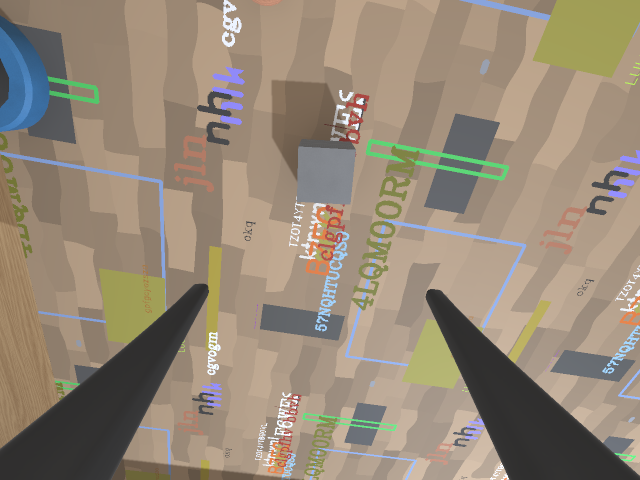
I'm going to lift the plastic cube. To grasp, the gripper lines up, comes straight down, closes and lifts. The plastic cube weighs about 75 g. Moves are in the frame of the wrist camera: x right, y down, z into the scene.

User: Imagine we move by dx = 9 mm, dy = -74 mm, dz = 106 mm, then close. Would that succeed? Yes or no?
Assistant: No

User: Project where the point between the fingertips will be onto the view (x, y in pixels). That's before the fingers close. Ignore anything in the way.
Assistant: [330, 171]

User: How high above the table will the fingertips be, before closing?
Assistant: 49 mm
